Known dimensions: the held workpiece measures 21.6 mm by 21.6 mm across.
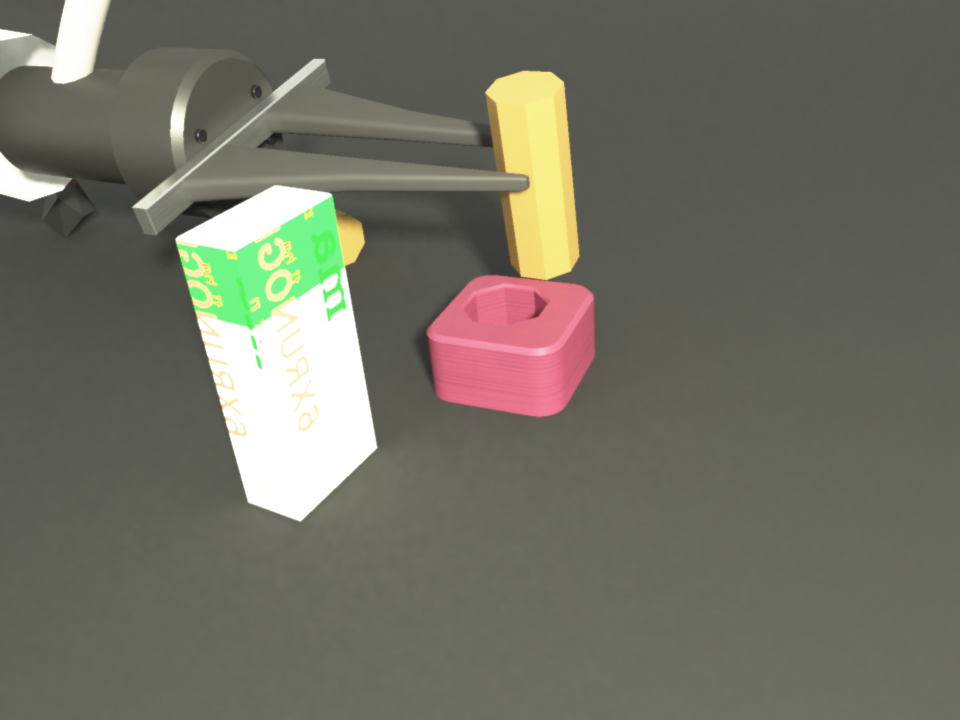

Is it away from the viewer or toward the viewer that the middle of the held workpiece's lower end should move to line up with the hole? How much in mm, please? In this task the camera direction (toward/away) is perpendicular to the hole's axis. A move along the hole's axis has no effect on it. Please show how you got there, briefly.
Tip at [544, 259], hole at [505, 303]
Gap along the axis ≈ 2.1 mm
Pushed straight in, it lands at [545, 265]
Its miss has a component of 35.7 px away from the viewer
Scale that way ≈ 1.36 px/mm
Offset = 35.7 / 1.36 = 26.2 mm
=> toward, 26.2 mm

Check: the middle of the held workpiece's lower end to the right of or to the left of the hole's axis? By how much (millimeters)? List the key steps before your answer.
Tip at [544, 259], hole at [505, 303]
Gap along the axis ≈ 2.1 mm
Pushed straight in, it lands at [545, 265]
Its miss has a component of 42.4 px to the right
Scale that way ≈ 3.04 px/mm
Offset = 42.4 / 3.04 = 13.9 mm
=> right, 13.9 mm

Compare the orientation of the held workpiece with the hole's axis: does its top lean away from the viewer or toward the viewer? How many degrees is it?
toward, 9°

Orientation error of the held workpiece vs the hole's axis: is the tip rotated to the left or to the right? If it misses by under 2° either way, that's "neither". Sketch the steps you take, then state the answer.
Tip at [544, 259]
50 mm back along its center line: [528, 124]
If it were straight, that would be at [537, 113]
The difference has a component of 10.0 px to the left
At about 3.25 px/mm, that's 10.0 / 3.25 = 3.1 mm
Its top leans asin(3.1 / 50) = 4° that way, so its tip points to the right
=> right
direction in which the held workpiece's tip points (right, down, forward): [0.14, 0.75, 0.65]
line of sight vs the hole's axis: 62°
